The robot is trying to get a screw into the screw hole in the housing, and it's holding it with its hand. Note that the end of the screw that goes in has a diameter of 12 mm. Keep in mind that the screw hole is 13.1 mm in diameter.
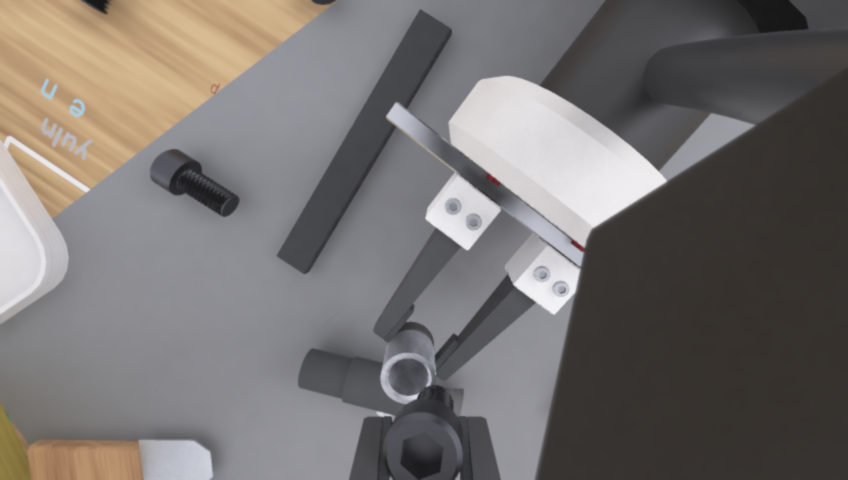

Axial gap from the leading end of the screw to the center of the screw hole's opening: 2.0 mm
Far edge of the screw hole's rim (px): [408, 397]
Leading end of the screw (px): [435, 402]
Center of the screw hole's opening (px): [408, 378]
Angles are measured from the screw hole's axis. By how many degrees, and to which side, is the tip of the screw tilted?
7° to the right
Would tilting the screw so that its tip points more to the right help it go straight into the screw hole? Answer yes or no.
no
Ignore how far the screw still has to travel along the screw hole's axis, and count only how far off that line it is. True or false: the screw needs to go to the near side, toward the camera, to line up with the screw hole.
True
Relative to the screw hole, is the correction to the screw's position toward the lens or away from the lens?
Toward the lens
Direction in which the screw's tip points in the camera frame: [0.11, 0.07, 0.99]
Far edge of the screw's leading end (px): [434, 421]
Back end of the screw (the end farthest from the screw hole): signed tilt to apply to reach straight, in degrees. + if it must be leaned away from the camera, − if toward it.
14°
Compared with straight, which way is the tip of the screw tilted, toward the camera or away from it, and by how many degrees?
Away from the camera, 14°
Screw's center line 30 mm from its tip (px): [424, 444]
